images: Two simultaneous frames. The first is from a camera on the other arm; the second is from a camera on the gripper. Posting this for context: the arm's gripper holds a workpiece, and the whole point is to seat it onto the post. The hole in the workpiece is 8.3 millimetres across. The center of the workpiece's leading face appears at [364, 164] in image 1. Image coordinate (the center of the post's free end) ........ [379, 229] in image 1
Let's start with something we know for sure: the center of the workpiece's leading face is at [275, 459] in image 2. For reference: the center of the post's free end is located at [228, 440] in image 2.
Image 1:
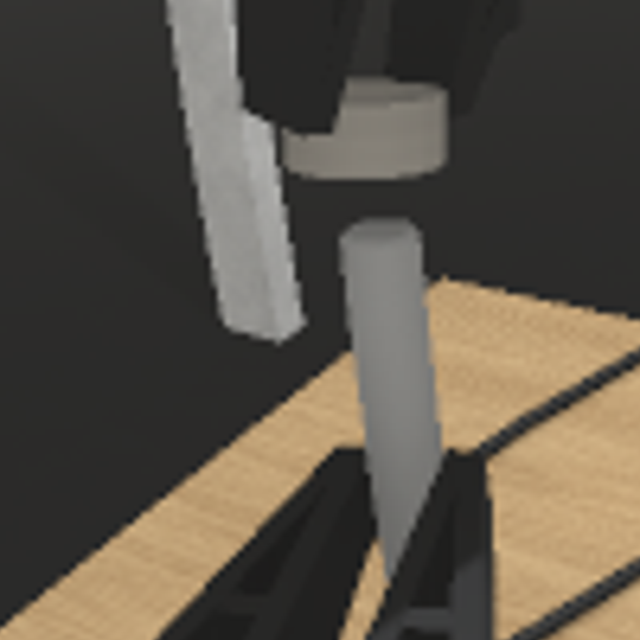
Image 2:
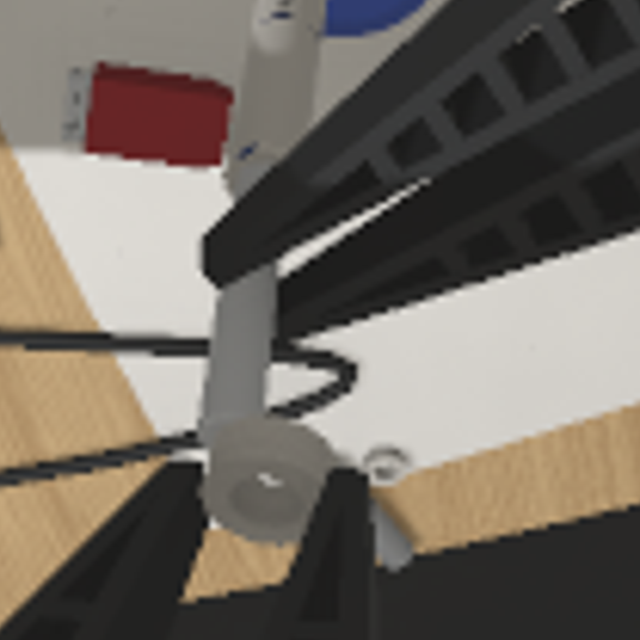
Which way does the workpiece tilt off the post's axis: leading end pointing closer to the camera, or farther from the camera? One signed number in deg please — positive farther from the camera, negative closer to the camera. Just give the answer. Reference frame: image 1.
-4

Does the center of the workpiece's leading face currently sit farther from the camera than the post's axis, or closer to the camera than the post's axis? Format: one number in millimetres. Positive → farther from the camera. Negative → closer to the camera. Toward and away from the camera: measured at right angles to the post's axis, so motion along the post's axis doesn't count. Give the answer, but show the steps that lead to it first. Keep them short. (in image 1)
Image 1: leading end at [364, 164], post at [379, 229]
Image 2: leading end at [275, 459], post at [228, 440]
Let g be the gap along the axis, d the offset away from image 1's camera, and s the offset to the right in image 1
s ≈ -0.8 mm
In image 1 it looks 6.0 mm out along the axis: 0.96 g + 0.3 d = 6.0
In image 2 it looks 5.4 mm across the axis (right is positive): -0.51 d - 0.86 s = 5.4
Solving: g = 9.1 mm, d = -9.2 mm
Answer: -9.2
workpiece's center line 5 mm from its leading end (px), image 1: [363, 108]
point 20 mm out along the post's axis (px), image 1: [361, 26]
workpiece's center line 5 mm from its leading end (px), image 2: [268, 492]
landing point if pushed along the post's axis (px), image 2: [280, 401]
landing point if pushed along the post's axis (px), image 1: [374, 261]
